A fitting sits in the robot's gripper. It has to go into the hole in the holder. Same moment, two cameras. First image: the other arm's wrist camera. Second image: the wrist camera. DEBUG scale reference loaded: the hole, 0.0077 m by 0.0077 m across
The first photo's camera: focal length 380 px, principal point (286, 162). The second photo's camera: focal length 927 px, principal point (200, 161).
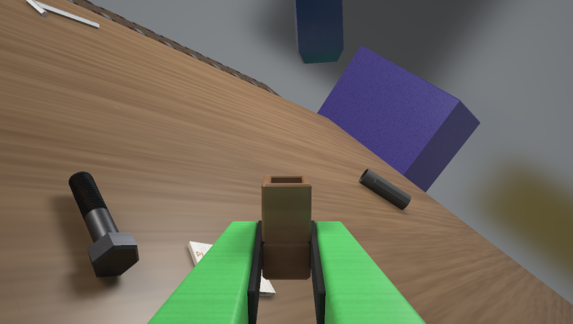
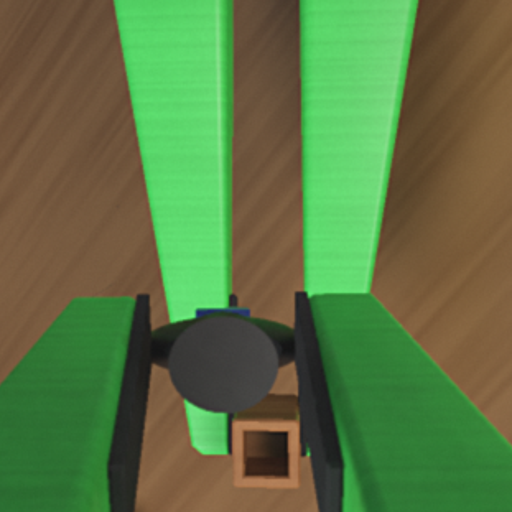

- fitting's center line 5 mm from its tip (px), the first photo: (318, 32)

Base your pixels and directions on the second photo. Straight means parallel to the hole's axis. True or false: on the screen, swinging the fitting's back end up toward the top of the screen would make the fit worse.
True

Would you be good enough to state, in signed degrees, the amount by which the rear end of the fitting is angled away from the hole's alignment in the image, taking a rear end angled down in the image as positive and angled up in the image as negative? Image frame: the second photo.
-5°

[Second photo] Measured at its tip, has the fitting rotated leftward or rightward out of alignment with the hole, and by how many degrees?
Leftward, 4°
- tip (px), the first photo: (319, 62)
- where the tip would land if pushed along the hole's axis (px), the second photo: (232, 313)
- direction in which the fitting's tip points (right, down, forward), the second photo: [0.02, 0.14, 0.99]
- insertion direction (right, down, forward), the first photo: [0.00, 0.99, 0.17]
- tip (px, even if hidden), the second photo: (222, 332)
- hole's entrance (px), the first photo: (286, 179)

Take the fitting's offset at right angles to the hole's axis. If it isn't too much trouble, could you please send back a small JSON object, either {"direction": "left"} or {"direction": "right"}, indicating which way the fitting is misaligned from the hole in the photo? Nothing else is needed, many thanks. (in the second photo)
{"direction": "left"}

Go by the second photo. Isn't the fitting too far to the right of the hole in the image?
No
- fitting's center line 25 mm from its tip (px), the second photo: (222, 341)
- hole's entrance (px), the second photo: (266, 453)
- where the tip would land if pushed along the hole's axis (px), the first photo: (317, 207)
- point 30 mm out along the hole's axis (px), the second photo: (261, 509)
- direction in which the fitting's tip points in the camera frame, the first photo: [0.07, 0.97, 0.25]

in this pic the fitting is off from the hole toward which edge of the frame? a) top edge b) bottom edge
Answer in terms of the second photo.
a

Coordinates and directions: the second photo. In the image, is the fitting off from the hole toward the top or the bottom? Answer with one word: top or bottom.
top
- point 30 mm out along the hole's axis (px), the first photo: (286, 52)

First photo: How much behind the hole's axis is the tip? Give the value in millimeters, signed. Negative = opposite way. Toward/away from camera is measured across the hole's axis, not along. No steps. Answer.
-24

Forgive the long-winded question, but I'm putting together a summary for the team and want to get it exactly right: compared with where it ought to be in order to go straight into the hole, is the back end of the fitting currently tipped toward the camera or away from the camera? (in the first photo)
Toward

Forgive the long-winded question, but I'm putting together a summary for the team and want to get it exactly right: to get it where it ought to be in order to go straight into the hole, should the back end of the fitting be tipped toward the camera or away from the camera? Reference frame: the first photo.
Away
